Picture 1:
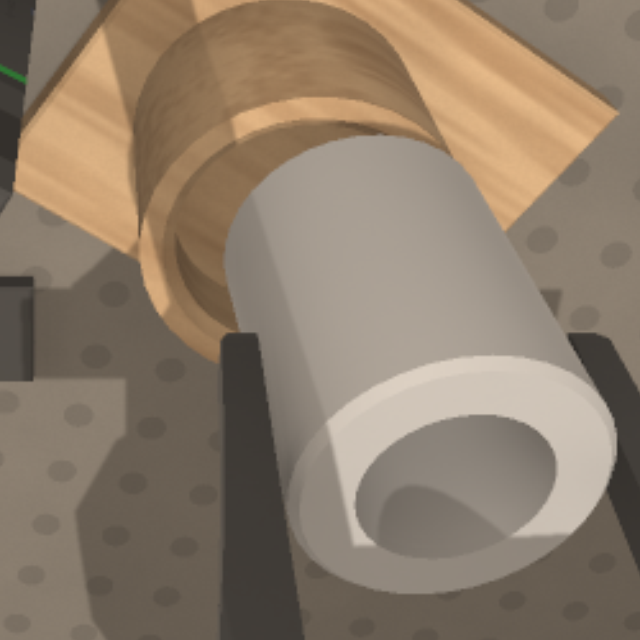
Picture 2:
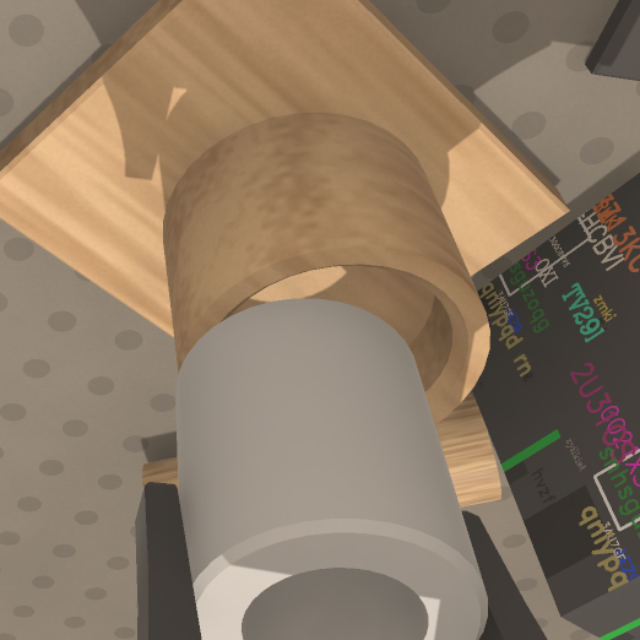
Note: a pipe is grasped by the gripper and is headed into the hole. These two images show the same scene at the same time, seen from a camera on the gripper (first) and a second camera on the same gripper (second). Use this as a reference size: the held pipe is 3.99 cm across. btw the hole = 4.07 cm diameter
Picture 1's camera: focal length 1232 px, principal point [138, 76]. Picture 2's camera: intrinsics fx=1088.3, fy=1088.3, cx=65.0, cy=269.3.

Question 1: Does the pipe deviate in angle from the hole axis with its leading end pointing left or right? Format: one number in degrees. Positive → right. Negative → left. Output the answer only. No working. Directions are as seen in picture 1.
-3

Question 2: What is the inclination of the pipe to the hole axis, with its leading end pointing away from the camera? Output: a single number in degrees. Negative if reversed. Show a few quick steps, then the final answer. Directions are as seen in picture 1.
Leading end at [355, 246]
30 mm back along its center line: [415, 391]
If it were straight, that would be at [399, 378]
The difference has a component of 18.0 px away from the camera
At about 6.07 px/mm, that's 18.0 / 6.07 = 3.0 mm
Its rear end leans asin(3.0 / 30) = 6° that way, so its leading end points toward the camera
Final answer: -6
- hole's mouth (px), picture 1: [307, 247]
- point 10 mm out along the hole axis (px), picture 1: [317, 285]
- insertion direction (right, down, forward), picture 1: [-0.03, -0.44, 0.90]
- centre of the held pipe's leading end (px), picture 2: [295, 393]
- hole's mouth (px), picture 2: [332, 364]
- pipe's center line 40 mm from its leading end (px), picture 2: [327, 590]
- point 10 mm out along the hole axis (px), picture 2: [344, 409]
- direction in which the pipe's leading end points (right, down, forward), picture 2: [0.06, -0.58, 0.81]
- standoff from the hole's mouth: 4.5 mm
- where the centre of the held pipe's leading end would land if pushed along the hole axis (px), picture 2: [291, 373]
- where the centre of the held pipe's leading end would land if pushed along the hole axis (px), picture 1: [350, 230]
